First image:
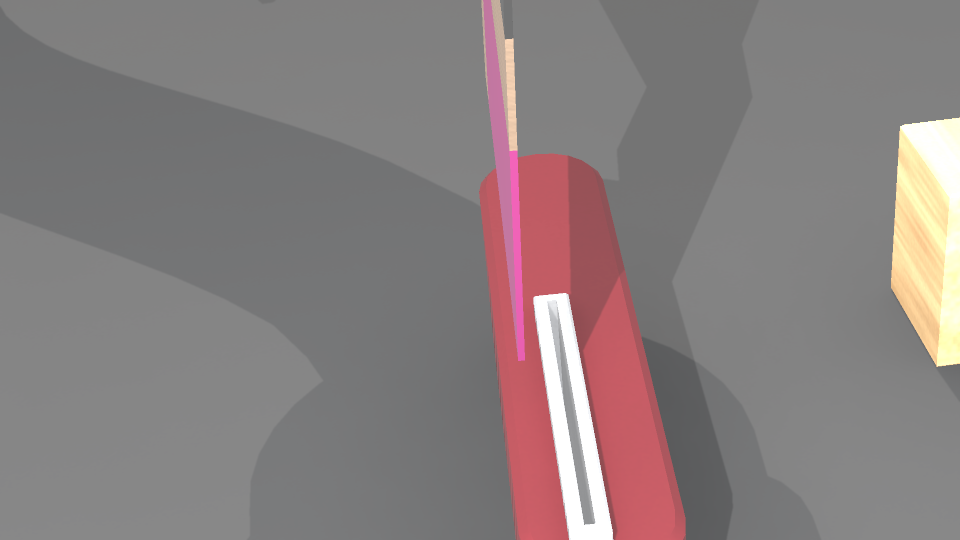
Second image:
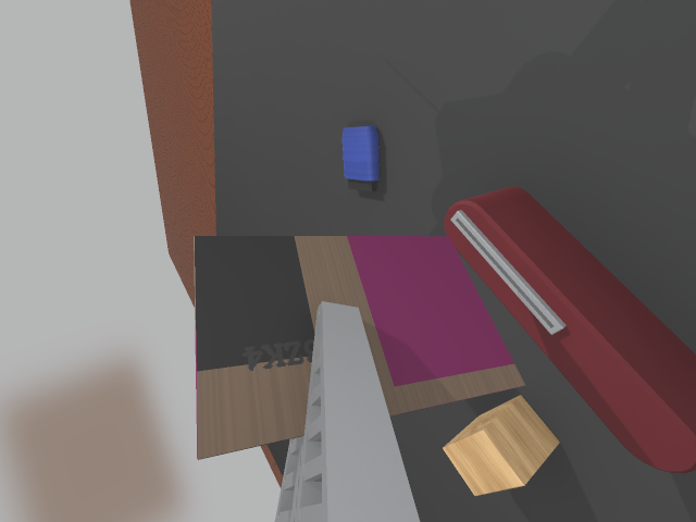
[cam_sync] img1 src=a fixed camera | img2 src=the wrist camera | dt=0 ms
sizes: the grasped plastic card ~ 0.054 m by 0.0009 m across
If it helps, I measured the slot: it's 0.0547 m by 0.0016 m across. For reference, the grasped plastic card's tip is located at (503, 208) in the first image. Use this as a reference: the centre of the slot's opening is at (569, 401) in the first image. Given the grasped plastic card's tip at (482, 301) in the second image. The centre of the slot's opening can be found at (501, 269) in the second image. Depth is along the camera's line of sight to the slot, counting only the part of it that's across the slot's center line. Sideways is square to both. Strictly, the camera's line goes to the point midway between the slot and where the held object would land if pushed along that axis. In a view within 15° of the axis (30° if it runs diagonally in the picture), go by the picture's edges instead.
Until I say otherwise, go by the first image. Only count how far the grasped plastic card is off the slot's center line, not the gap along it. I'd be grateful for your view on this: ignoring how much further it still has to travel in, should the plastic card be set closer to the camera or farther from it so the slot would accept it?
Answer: closer
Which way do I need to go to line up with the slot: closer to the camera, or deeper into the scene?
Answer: Closer to the camera.
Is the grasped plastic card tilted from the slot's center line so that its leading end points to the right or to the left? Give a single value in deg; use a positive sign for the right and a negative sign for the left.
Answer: -2
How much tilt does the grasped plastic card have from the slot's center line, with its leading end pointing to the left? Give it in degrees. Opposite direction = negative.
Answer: +2
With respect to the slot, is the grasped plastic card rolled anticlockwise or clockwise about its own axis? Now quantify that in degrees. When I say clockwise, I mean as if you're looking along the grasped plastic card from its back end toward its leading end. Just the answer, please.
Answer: 0°
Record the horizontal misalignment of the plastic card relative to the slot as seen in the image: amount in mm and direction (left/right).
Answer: 7.2 mm left
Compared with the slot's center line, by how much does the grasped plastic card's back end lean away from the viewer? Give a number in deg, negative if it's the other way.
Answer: -18
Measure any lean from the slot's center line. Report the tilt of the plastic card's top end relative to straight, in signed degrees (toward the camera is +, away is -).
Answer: +18°
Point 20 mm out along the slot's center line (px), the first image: (561, 289)
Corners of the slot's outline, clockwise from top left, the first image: (547, 303), (556, 302), (595, 519), (583, 521)
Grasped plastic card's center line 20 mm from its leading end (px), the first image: (499, 110)
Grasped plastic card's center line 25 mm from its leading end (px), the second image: (417, 307)
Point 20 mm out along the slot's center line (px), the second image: (471, 284)
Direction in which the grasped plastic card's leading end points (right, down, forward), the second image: [0.92, -0.02, 0.38]
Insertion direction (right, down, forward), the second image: [0.79, -0.27, 0.55]
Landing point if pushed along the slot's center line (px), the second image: (527, 275)
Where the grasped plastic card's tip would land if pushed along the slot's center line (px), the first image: (518, 375)
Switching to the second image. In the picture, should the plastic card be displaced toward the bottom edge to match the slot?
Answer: No
